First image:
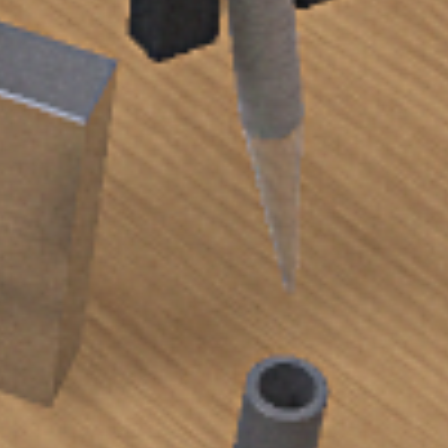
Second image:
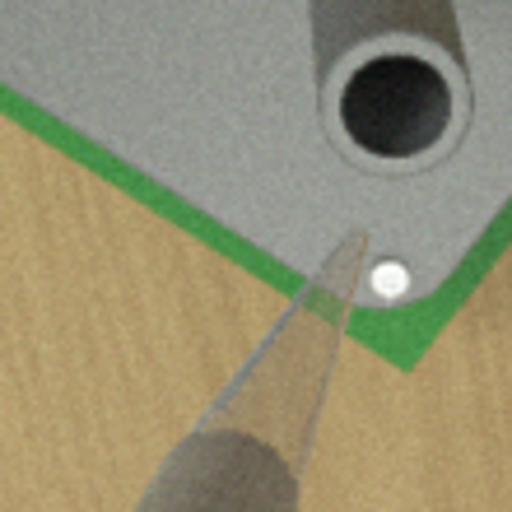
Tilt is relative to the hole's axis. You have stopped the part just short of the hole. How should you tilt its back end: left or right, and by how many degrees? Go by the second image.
Right, 12°
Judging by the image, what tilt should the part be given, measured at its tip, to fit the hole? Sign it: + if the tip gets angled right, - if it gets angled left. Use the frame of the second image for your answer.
-12°
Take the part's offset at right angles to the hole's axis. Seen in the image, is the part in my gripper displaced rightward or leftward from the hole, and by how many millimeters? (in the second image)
Leftward, 4.4 mm
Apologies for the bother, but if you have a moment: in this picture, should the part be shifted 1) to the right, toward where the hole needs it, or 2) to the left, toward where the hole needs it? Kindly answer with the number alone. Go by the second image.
1
